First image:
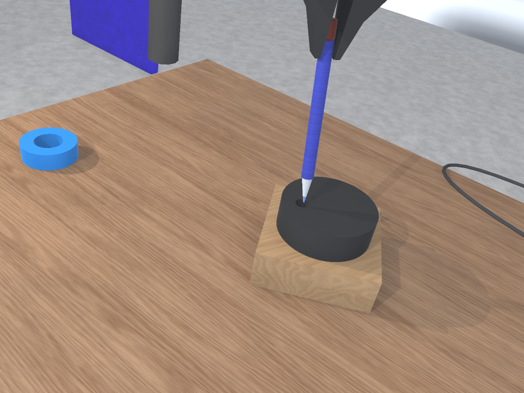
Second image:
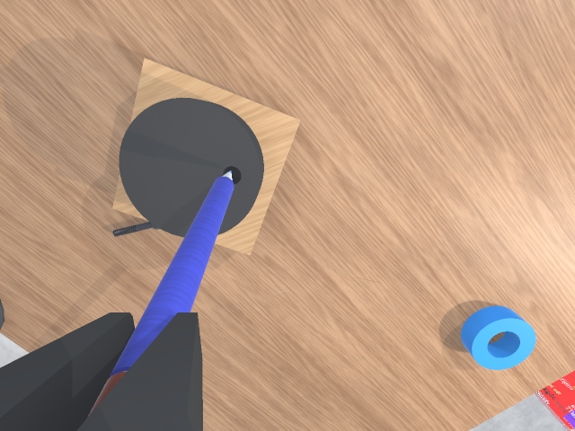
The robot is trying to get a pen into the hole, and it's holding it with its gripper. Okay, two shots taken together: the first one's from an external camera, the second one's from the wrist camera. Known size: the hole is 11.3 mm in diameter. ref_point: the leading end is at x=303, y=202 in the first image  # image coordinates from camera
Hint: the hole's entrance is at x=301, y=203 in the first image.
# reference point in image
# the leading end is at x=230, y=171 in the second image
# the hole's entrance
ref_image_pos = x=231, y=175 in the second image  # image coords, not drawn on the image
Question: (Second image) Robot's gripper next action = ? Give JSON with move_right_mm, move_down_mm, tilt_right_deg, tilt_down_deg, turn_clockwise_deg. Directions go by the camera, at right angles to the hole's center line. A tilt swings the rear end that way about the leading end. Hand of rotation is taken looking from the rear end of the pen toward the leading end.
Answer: {"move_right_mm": 0.1, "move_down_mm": 3.1, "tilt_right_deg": -2, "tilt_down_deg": -9, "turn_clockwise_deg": 0}
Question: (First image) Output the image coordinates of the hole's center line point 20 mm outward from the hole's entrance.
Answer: x=306, y=184
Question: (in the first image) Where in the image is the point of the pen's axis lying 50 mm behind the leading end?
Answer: x=311, y=146
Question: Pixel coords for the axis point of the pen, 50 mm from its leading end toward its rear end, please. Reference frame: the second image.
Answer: x=214, y=207
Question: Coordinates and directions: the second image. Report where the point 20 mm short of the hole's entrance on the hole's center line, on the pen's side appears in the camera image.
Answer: x=225, y=182
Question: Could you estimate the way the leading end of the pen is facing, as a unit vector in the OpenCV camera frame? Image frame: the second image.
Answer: [-0.03, -0.45, 0.89]
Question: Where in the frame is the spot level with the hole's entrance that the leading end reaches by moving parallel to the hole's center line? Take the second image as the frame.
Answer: x=231, y=170
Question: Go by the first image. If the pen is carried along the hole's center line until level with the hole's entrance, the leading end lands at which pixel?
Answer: x=302, y=205
